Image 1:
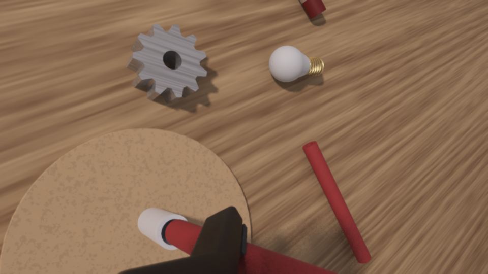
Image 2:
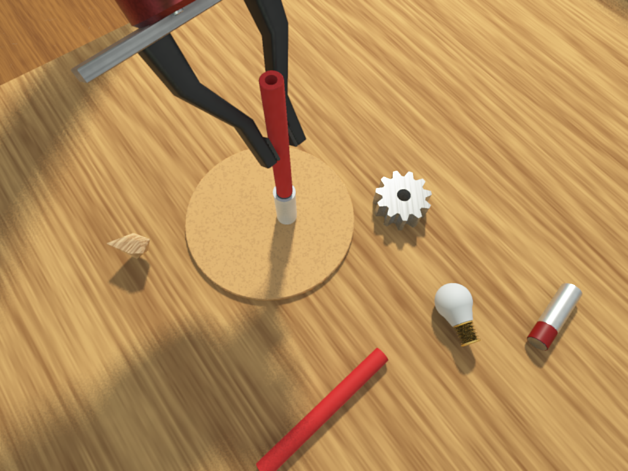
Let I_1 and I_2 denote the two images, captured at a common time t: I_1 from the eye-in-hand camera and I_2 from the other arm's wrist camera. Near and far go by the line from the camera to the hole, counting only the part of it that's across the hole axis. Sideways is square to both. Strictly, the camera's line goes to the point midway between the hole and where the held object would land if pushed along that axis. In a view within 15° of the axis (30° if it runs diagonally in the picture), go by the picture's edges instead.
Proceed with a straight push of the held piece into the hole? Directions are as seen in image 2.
Not yet. Shift the held piece 0.6 mm farther from the camera. Then slide it straight in.
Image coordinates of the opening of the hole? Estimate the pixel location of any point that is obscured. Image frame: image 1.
x=174, y=232
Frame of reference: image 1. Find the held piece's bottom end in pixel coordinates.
x=177, y=232
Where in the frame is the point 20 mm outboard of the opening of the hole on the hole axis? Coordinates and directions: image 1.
x=190, y=239
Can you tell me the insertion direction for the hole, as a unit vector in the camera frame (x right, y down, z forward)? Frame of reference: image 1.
[-0.51, 0.11, 0.85]
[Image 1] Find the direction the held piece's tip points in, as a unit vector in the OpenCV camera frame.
[-0.52, 0.10, 0.85]
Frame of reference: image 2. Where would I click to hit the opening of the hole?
x=284, y=191
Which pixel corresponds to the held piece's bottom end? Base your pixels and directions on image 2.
x=284, y=190
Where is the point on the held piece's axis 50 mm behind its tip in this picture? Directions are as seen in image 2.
x=279, y=148
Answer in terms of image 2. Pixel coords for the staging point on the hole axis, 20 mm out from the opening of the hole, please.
x=282, y=177
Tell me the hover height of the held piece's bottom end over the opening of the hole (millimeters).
3.2 mm
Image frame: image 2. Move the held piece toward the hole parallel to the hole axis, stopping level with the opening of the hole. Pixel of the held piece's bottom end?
x=284, y=192
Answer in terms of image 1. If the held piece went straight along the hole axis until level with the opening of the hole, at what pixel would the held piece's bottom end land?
x=175, y=231
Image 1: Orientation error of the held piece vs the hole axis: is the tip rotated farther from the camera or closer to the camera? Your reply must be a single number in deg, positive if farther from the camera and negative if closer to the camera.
-1
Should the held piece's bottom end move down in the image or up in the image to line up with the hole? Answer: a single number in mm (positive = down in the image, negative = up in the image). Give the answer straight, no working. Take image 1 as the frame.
0.6
